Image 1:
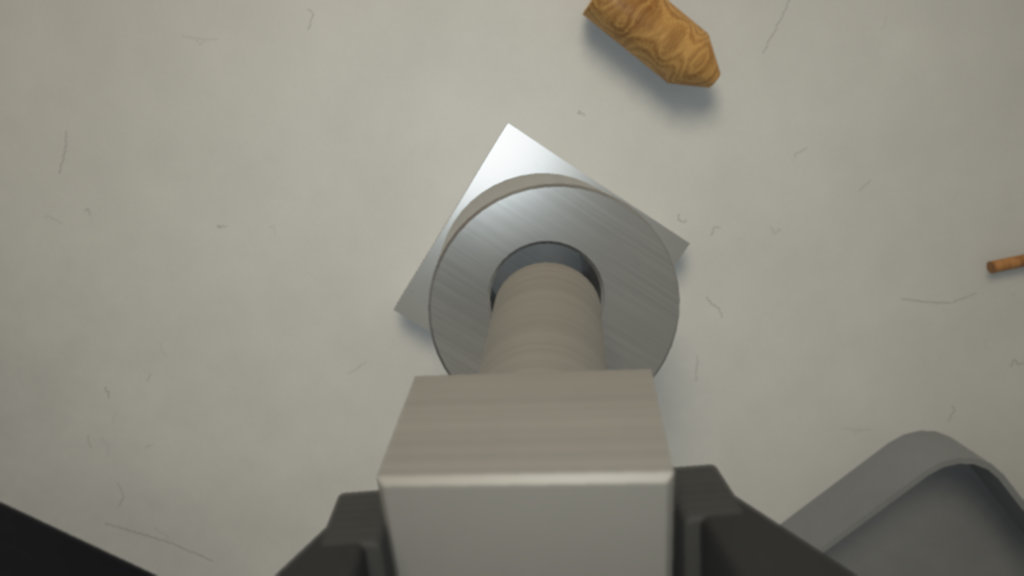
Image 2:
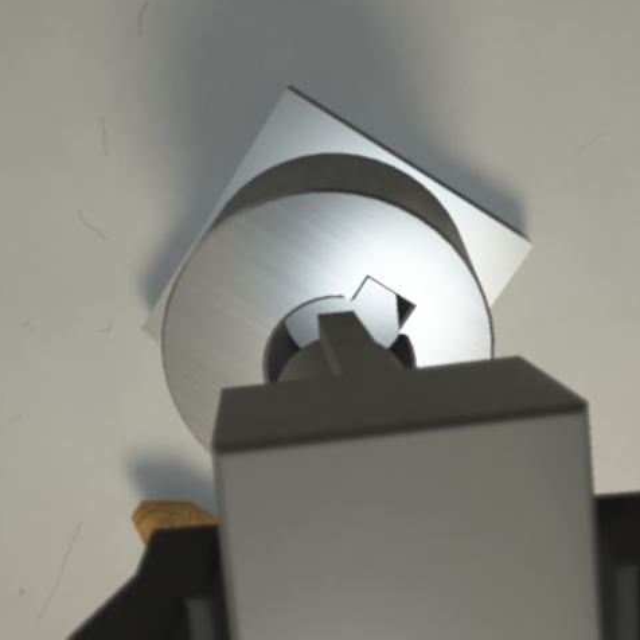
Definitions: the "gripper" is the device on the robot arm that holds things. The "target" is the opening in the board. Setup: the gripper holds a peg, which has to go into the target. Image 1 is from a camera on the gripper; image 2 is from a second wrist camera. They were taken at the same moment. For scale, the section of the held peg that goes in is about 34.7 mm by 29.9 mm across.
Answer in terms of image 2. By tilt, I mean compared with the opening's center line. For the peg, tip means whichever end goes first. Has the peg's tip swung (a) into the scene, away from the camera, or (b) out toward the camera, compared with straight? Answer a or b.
a

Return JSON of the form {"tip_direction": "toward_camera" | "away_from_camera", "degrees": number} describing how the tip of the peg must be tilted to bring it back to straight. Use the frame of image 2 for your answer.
{"tip_direction": "toward_camera", "degrees": 11}

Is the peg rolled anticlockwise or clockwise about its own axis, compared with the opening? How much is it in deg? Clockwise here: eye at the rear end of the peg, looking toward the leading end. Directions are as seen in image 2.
Anticlockwise, 37°

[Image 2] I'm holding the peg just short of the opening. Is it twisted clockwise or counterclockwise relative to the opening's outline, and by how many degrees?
Counterclockwise, 37 degrees.

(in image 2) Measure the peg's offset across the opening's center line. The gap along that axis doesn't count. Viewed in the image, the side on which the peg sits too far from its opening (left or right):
Right

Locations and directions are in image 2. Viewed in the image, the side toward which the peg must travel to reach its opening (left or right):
Left

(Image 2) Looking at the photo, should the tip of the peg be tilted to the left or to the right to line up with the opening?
To the right.

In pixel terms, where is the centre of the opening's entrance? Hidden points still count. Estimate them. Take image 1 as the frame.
x=546, y=299

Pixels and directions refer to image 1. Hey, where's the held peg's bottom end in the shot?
x=547, y=312

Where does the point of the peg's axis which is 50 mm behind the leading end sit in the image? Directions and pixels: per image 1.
x=541, y=411

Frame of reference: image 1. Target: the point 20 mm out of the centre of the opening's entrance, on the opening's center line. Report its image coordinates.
x=552, y=316

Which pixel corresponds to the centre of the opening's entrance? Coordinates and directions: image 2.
x=339, y=368

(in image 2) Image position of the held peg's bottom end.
x=343, y=402

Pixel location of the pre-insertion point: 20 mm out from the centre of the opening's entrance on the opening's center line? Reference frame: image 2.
x=337, y=403

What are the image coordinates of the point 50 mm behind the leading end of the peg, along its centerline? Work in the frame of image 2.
x=370, y=473

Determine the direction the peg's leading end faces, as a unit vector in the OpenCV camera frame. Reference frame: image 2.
[-0.12, -0.09, 0.99]

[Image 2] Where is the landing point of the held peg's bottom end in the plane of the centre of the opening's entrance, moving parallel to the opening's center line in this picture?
x=345, y=371

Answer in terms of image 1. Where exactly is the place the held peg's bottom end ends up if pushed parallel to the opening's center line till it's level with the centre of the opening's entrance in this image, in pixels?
x=541, y=297
